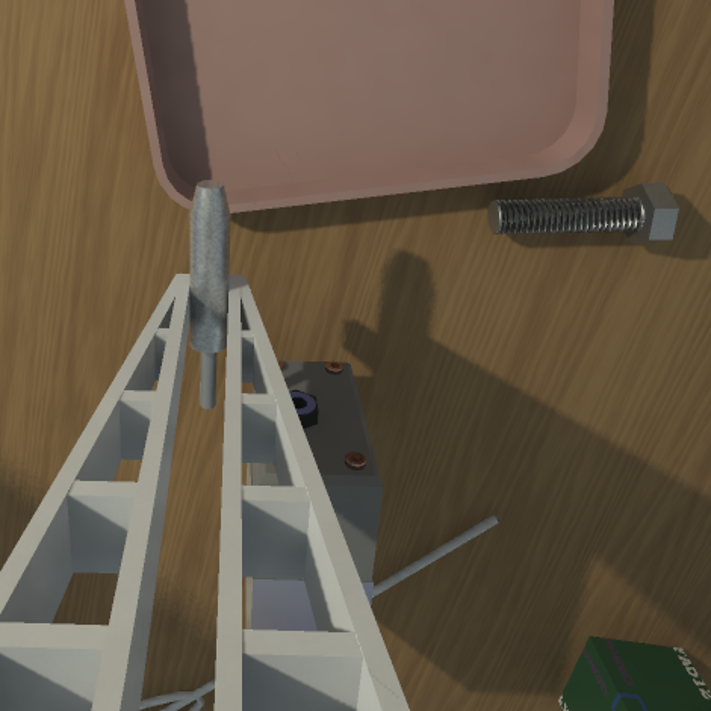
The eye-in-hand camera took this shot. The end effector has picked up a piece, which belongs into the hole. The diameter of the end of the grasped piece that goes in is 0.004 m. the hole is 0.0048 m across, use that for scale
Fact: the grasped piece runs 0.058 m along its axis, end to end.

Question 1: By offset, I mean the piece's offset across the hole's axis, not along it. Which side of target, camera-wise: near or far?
Near.
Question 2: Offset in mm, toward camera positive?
3.3 mm
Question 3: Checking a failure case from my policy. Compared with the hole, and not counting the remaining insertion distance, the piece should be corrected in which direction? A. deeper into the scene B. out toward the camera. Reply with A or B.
A
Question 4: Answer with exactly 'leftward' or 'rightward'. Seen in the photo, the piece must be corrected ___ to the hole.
rightward
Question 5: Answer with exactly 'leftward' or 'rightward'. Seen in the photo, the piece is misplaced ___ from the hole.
leftward
